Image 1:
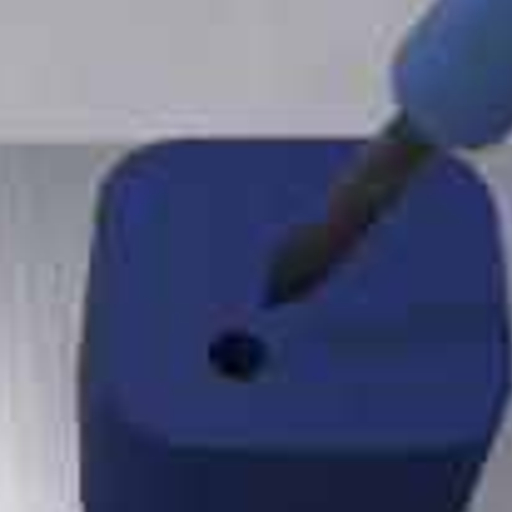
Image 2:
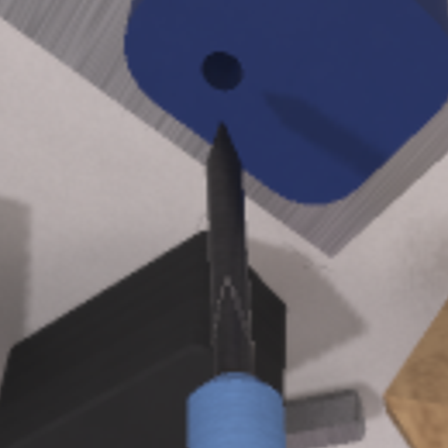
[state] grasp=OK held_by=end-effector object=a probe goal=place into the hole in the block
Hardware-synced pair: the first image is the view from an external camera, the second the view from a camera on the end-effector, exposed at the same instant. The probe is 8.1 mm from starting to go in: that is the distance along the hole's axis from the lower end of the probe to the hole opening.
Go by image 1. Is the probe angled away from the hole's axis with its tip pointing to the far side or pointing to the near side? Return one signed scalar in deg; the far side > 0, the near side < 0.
+5

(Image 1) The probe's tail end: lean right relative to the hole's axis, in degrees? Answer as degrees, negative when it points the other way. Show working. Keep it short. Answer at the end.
Tip at x=266, y=305
30 mm back along its center line: x=432, y=115
If it were straight, that would be at x=324, y=48
The difference has a component of 119.8 px right
At about 16.19 px/mm, that's 119.8 / 16.19 = 7.4 mm
Its tail end leans asin(7.4 / 30) = 14° that way, so its tip points left
Final answer: +14

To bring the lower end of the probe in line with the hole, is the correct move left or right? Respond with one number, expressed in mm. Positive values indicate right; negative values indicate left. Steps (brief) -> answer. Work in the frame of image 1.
Tip at x=266, y=305, hole at x=238, y=354
Gap along the axis ≈ 8.1 mm
Pushed straight in, it lands at x=253, y=363
Its miss has a component of 16.3 px right
Scale that way ≈ 13.46 px/mm
Offset = 16.3 / 13.46 = 1.2 mm
Final answer: -1.2
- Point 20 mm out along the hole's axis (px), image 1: x=271, y=202
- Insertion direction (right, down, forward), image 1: [0.04, 0.46, 0.88]
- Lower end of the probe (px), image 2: x=221, y=124
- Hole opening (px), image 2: x=222, y=71
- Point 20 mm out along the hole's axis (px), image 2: x=210, y=180
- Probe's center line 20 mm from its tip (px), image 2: x=229, y=281
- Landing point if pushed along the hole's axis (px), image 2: x=226, y=82

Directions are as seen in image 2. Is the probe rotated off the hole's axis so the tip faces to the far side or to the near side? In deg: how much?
14° to the near side

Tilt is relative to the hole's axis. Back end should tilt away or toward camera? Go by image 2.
toward
